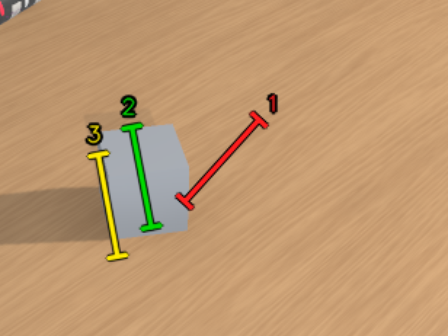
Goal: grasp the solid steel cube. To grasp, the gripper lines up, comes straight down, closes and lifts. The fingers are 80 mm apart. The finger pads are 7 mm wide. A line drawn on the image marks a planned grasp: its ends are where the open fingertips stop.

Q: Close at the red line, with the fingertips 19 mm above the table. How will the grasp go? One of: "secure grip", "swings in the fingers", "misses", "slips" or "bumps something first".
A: bumps something first
